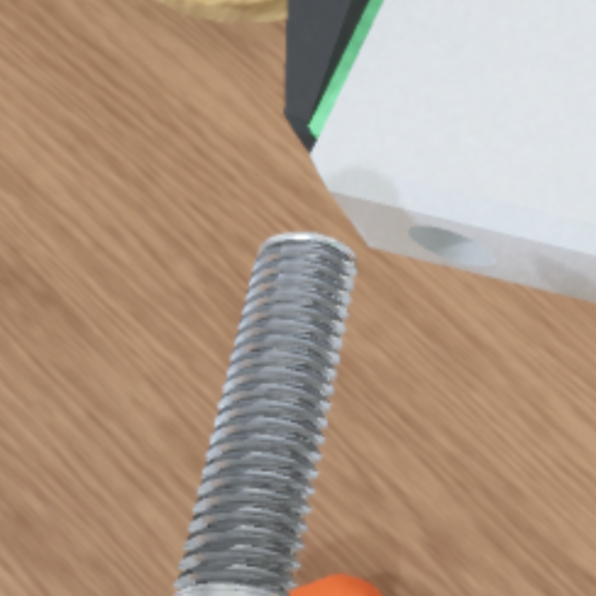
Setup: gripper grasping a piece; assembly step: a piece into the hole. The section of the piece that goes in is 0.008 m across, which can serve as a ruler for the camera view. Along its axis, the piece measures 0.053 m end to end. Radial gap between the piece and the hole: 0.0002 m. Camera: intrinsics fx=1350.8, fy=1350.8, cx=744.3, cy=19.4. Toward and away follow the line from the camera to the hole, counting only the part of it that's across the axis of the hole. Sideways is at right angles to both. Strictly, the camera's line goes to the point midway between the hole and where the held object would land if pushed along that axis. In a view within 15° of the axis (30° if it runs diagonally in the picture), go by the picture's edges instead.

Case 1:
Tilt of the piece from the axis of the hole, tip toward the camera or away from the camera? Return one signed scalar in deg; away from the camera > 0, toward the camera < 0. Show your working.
If it were straight, the piece would be seen about 75° from end-on
It's seen about 60° from end-on
Its tail end leans 75 - 60 = 15° toward the camera, so its tip points away from the camera
=> +15
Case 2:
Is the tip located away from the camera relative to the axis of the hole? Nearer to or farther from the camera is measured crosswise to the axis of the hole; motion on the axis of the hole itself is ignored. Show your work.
Tip at (308, 256), hole at (452, 246)
Gap along the axis ≈ 8.2 mm
Pushed straight in, it lands at (349, 166)
Its miss has a component of 38.1 px toward the camera
Scale that way ≈ 3.58 px/mm
Offset = 38.1 / 3.58 = 10.6 mm
=> No
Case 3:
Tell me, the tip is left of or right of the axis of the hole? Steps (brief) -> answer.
Tip at (308, 256), hole at (452, 246)
Gap along the axis ≈ 8.2 mm
Pushed straight in, it lands at (349, 166)
Its miss has a component of 125.5 px left
Scale that way ≈ 11.68 px/mm
Offset = 125.5 / 11.68 = 10.7 mm
=> Left
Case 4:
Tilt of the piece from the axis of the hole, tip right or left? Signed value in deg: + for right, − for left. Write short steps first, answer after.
Tip at (308, 256)
20 mm back along its center line: (254, 503)
If it were straight, that would be at (193, 508)
The difference has a component of 56.2 px right
At about 14.37 px/mm, that's 56.2 / 14.37 = 3.9 mm
Its tail end leans asin(3.9 / 20) = 11° that way, so its tip points left
=> -11
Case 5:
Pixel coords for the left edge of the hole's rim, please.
(408, 229)
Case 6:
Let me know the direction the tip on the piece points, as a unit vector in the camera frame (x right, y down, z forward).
[-0.02, -0.75, 0.66]
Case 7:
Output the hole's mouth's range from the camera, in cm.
12.8 cm
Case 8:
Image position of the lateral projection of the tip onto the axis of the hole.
(418, 331)
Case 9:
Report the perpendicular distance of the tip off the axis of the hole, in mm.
15.1
